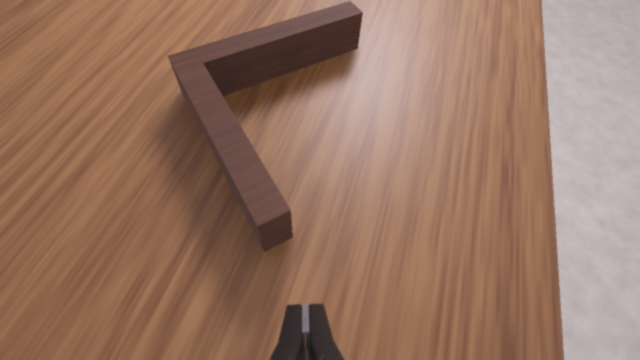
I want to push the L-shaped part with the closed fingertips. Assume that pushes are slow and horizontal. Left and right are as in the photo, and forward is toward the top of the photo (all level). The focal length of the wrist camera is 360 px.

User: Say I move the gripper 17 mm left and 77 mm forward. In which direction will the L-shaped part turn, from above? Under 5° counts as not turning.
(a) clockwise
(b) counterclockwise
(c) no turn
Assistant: c
